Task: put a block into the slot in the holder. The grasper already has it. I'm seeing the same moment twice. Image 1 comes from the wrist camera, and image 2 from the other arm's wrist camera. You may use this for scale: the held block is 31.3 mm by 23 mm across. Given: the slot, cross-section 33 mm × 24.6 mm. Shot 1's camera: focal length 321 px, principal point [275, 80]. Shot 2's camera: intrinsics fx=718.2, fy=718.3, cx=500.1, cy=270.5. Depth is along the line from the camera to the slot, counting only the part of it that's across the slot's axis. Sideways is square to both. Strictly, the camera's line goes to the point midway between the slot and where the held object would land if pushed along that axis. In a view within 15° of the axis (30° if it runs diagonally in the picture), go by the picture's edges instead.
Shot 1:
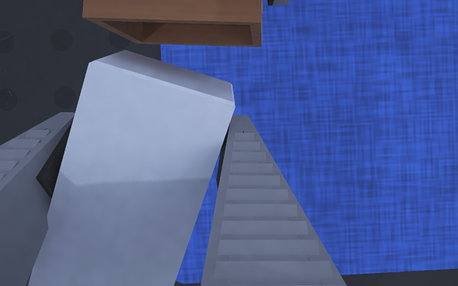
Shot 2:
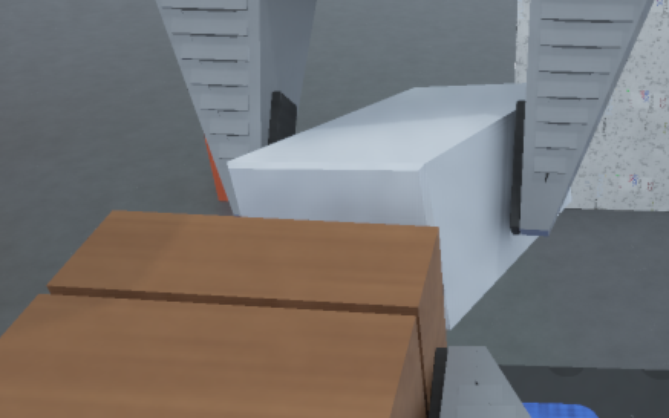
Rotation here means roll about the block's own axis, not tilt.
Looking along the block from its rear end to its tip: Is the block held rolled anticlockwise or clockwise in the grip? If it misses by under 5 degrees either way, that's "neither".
Clockwise
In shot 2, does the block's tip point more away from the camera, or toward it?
Toward
